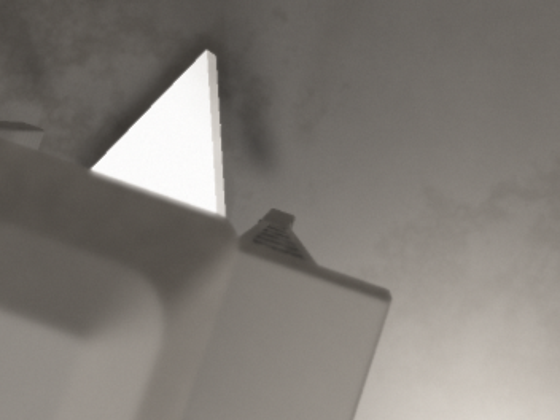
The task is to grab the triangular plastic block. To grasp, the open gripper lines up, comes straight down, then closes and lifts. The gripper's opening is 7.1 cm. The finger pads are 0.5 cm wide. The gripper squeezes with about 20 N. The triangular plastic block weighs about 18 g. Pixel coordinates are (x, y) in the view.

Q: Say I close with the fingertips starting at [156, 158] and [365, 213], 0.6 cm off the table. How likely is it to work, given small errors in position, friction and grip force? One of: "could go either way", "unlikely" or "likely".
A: unlikely
